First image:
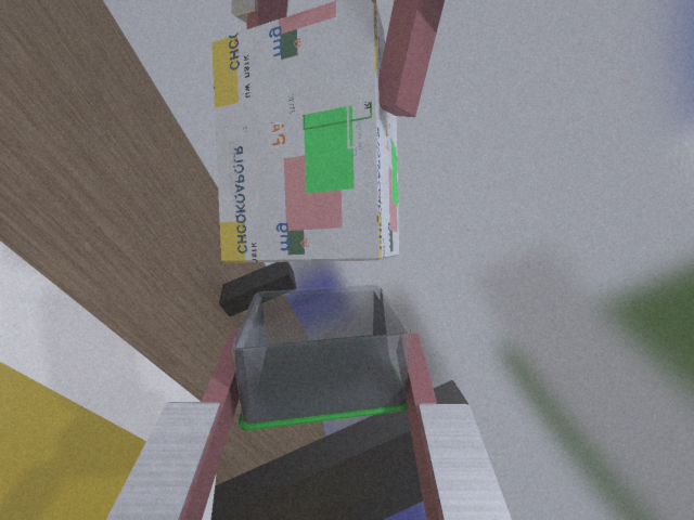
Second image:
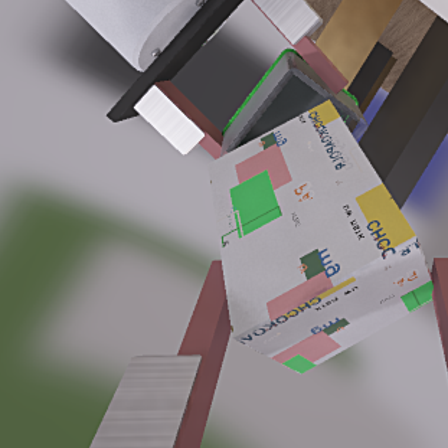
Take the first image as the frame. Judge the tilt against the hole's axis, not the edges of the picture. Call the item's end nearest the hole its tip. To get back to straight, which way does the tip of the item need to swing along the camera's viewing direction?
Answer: Away from the camera
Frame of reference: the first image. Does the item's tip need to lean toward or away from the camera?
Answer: It needs to lean away from the camera.
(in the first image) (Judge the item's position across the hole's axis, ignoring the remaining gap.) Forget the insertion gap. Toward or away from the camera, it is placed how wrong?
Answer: Too much toward the camera
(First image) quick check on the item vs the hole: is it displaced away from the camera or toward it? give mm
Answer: toward the camera, 4.2 mm
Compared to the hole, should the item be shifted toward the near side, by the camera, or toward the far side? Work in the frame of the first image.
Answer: Toward the far side, 4.2 mm.
